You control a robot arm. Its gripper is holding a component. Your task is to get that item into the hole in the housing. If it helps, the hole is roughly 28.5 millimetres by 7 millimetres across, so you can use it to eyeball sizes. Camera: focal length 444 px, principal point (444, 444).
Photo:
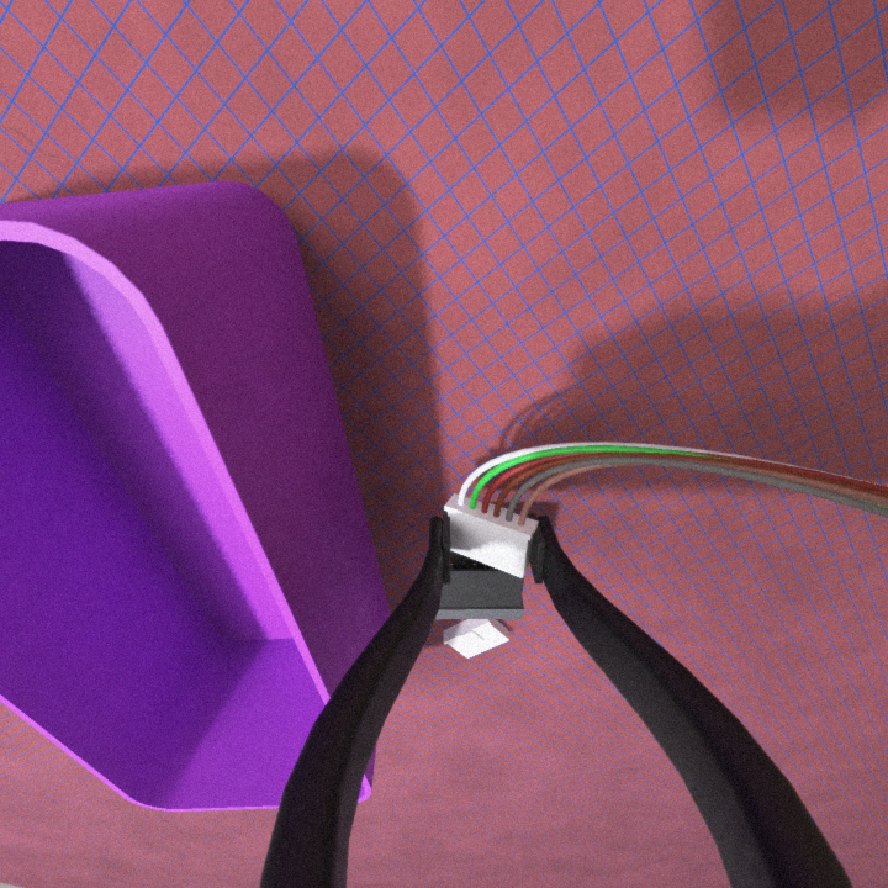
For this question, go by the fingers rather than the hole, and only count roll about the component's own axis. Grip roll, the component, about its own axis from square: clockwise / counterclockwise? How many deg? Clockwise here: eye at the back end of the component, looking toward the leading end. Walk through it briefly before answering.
Across its leading end, its midline runs from (451, 543) to (526, 572)
Square in the fingers, that would run from (447, 557) to (527, 556)
So it's rolled about 28° clockwise
Final answer: 28° clockwise
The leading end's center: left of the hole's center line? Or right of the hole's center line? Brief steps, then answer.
Leading end at (487, 557), hole at (480, 561)
Gap along the axis ≈ 6.6 mm
Pushed straight in, it lands at (486, 569)
Its miss has a component of 6.6 px right
Scale that way ≈ 2.79 px/mm
Offset = 6.6 / 2.79 = 2.4 mm
Final answer: Right
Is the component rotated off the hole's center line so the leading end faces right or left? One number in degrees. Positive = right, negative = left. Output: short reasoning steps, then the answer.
Leading end at (487, 557)
20 mm back along its center line: (490, 514)
If it were straight, that would be at (490, 514)
The difference has a component of 0.0 px left
At about 3.11 px/mm, that's 0.0 / 3.11 = 0.0 mm
Its back end leans asin(0.0 / 20) = 0° that way
Final answer: 0
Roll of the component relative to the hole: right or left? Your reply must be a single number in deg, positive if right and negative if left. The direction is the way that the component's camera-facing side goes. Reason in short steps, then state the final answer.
Across its leading end, its midline runs from (451, 543) to (526, 572)
Matched to the hole, that would run from (447, 557) to (527, 556)
So it's rolled about 28° left
Final answer: -28
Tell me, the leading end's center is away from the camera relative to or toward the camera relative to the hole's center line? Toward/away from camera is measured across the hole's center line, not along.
Toward
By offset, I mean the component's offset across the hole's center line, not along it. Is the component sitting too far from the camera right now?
No
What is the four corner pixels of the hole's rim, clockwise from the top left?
(441, 554), (518, 553), (521, 568), (441, 569)
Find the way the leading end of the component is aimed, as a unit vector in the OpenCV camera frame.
[0.01, 0.83, 0.56]
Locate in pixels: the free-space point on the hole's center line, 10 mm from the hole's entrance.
(481, 542)
